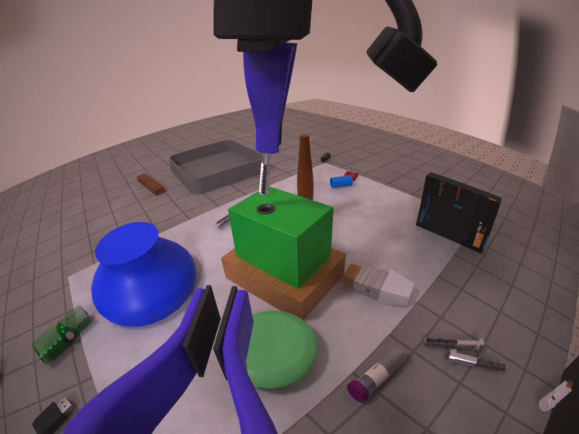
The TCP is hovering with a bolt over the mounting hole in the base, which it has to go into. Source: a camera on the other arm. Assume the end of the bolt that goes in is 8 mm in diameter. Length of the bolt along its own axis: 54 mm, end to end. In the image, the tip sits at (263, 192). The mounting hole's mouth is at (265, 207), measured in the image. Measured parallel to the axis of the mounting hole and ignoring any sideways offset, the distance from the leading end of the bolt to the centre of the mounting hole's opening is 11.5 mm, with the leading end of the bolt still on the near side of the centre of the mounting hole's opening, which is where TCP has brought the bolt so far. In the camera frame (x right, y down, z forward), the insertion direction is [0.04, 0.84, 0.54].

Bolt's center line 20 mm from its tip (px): (265, 171)
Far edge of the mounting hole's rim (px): (265, 205)
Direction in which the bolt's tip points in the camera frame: [-0.12, 0.76, 0.63]
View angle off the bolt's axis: 55°
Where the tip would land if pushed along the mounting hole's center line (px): (264, 204)
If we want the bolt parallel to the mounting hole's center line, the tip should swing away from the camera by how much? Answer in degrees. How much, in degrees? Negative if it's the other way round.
-8
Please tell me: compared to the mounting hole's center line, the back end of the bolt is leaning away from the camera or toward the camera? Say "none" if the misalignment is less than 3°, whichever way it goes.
Toward
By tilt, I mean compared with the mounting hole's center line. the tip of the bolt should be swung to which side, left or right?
right
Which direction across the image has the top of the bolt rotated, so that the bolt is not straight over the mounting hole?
Right
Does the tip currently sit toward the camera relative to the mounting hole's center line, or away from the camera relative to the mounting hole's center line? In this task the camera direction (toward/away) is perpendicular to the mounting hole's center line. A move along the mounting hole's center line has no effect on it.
Away
